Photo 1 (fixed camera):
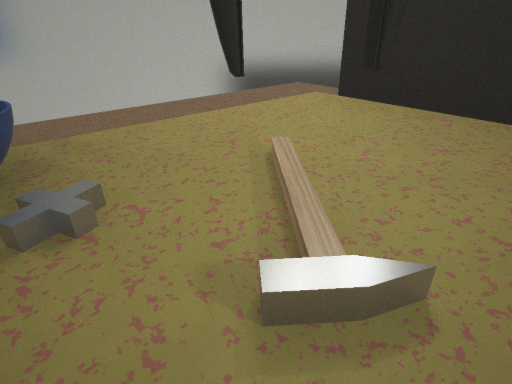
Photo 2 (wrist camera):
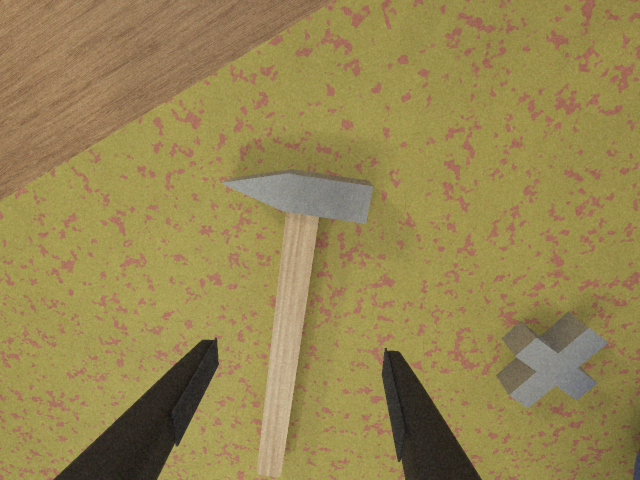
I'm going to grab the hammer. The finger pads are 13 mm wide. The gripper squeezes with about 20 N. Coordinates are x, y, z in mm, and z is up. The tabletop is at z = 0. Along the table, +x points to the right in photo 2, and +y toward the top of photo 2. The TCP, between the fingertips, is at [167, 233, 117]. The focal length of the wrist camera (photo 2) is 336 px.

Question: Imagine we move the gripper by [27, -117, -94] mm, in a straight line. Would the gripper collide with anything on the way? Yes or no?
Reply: No

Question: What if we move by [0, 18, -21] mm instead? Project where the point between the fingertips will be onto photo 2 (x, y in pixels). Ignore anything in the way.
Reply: [304, 292]

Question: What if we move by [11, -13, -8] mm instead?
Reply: [327, 370]

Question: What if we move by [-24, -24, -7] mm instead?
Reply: [250, 389]

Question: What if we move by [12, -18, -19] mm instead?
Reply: [330, 362]
